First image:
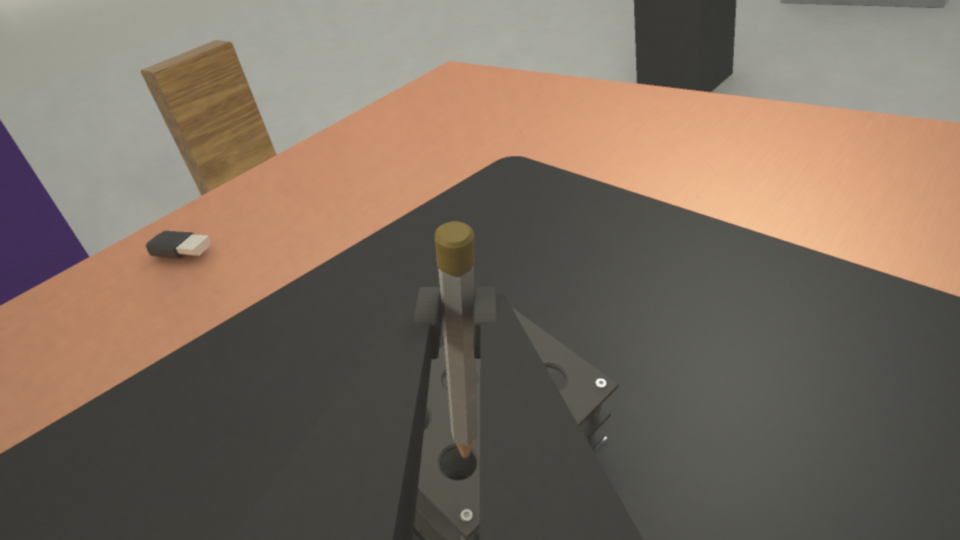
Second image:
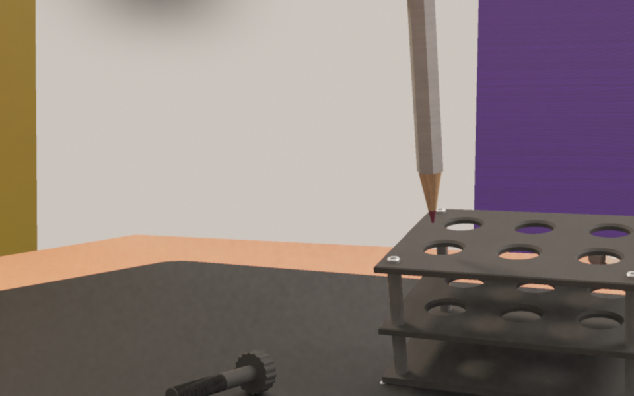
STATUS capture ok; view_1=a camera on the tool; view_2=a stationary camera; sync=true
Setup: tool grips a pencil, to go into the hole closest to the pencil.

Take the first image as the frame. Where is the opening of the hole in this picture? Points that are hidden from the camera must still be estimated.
[458, 461]
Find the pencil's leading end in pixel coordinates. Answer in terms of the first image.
[465, 460]
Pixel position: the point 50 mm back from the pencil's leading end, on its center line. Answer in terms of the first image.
[461, 383]
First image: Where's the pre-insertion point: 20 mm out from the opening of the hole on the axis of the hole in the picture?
[457, 435]
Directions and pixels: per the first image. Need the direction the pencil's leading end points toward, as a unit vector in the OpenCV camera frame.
[0.01, 0.70, 0.72]
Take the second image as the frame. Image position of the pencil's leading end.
[432, 222]
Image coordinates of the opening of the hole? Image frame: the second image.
[443, 247]
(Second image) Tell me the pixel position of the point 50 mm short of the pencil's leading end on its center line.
[425, 81]
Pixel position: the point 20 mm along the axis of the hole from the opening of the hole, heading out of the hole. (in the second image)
[440, 194]
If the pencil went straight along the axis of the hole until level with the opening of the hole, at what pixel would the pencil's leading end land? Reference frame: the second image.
[434, 252]
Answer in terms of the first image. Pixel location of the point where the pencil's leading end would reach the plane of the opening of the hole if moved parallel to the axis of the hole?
[466, 474]
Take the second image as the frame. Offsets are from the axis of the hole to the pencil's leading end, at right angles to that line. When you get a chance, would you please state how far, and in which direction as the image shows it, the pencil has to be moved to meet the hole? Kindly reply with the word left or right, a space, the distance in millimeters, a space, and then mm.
right 3.1 mm
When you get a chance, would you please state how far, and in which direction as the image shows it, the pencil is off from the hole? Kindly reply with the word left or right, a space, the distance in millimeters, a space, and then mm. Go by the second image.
left 3.1 mm
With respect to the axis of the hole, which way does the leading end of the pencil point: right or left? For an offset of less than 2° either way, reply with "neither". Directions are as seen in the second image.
neither
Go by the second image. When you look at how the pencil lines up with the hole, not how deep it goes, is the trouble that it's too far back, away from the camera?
No
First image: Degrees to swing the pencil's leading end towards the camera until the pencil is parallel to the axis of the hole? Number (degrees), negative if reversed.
0
